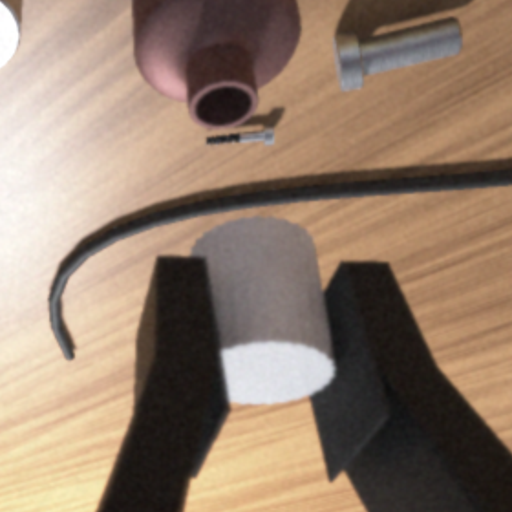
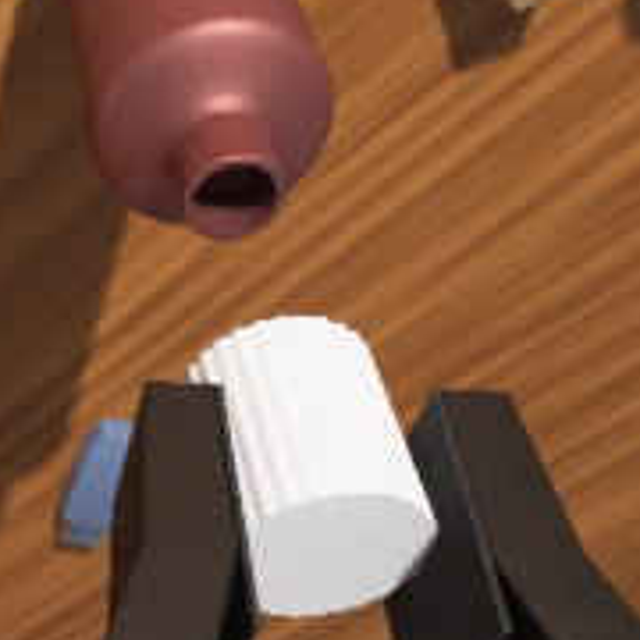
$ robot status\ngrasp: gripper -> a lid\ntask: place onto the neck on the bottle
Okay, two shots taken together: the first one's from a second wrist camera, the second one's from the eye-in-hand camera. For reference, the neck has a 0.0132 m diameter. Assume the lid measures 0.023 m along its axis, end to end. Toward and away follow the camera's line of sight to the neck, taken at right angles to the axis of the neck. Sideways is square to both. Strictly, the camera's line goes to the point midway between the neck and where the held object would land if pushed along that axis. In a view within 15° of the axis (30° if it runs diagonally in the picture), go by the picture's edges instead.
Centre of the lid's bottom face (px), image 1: [250, 254]
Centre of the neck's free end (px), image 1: [223, 106]
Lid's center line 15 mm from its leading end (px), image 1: [258, 329]
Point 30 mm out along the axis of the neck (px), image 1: [238, 235]
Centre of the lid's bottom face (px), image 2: [273, 385]
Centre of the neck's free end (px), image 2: [233, 200]
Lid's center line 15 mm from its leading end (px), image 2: [307, 492]
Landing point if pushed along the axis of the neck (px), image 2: [221, 201]
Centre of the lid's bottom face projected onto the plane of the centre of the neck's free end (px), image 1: [231, 106]
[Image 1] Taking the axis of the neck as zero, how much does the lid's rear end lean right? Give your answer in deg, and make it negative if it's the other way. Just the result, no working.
-1.2
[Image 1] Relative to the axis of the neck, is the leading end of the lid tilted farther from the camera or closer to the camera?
Farther
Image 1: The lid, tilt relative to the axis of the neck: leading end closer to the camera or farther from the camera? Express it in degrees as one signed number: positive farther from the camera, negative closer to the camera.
3.1
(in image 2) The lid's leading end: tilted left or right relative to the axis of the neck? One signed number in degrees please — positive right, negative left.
-0.9
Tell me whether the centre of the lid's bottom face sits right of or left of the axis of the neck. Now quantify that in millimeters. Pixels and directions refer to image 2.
1.5 mm left
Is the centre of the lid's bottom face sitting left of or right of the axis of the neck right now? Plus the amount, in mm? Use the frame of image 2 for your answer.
1.5 mm left
